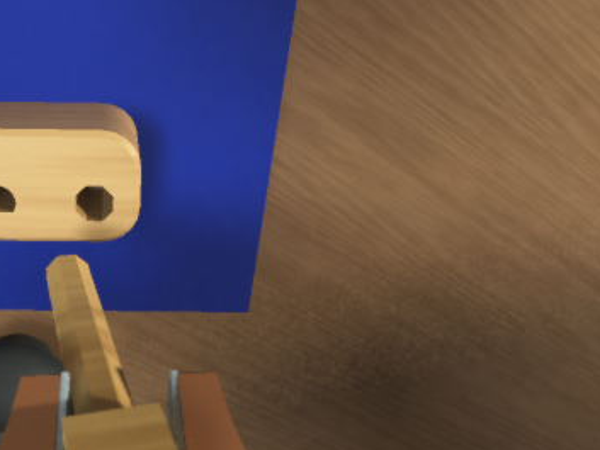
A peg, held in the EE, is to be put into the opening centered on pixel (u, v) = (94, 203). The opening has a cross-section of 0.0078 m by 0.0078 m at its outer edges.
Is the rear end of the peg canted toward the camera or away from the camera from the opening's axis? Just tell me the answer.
Toward
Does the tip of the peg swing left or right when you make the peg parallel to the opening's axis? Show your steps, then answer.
Tip at (67, 273)
30 mm back along its center line: (94, 378)
If it were straight, that would be at (52, 383)
The difference has a component of 41.6 px right
At about 7.27 px/mm, that's 41.6 / 7.27 = 5.7 mm
Its rear end leans asin(5.7 / 30) = 11° that way, so its tip points left
=> Right
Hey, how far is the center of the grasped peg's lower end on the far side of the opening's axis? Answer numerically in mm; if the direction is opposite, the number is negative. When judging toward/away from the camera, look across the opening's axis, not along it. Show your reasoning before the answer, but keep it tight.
Tip at (67, 273), opening at (94, 203)
Gap along the axis ≈ 17.6 mm
Pushed straight in, it lands at (73, 231)
Its miss has a component of 29.7 px away from the camera
Scale that way ≈ 4.41 px/mm
Offset = 29.7 / 4.41 = 6.7 mm
=> +6.7
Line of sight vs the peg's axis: 30°
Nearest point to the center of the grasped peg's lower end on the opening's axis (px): (91, 243)
